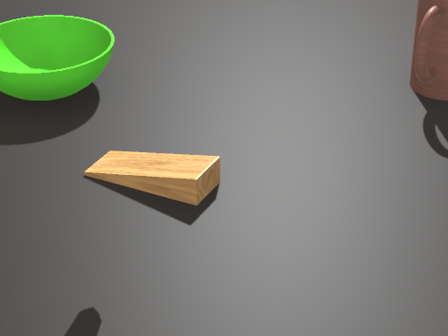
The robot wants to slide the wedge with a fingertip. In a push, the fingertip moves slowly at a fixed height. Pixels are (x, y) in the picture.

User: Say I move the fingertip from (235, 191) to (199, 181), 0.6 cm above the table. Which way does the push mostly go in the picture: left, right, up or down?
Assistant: left

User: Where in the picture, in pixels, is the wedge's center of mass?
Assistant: (165, 173)

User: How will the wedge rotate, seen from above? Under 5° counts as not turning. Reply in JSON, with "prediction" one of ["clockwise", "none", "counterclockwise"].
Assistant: {"prediction": "none"}
